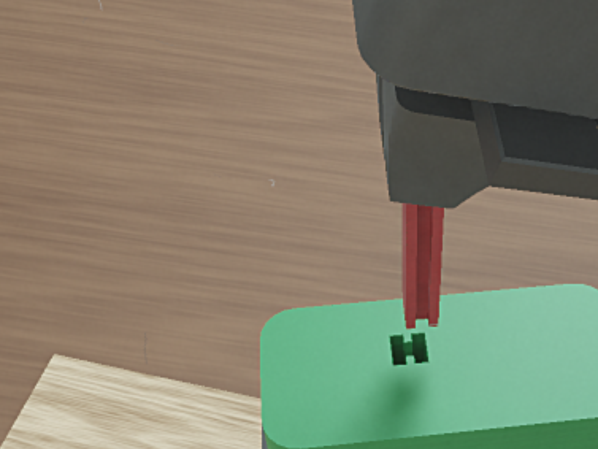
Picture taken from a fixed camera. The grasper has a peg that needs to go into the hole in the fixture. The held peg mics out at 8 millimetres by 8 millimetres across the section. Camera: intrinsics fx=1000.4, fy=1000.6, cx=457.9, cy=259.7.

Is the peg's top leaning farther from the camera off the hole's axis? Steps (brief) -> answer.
If it were straight, the peg would be seen about 36° from end-on
It's seen about 33° from end-on
Its top leans 36 - 33 = 3° closer to the camera, so its tip points farther from the camera
Answer: No
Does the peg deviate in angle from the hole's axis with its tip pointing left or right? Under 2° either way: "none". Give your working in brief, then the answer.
Tip at [420, 315]
30 mm back along its center line: [421, 240]
If it were straight, that would be at [421, 235]
The difference has a component of 0.5 px right
At about 4.52 px/mm, that's 0.5 / 4.52 = 0.1 mm
Its top leans asin(0.1 / 30) = 0° that way
Answer: none
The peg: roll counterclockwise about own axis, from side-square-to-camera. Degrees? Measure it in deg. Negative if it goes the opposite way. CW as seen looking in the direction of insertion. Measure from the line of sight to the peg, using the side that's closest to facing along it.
8
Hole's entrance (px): [409, 348]
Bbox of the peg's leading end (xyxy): [405, 303, 435, 327]
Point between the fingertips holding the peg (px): [417, 182]
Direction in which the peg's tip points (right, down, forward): [-0.04, 0.60, 0.80]
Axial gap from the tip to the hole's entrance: 13.8 mm
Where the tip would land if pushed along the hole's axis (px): [419, 347]
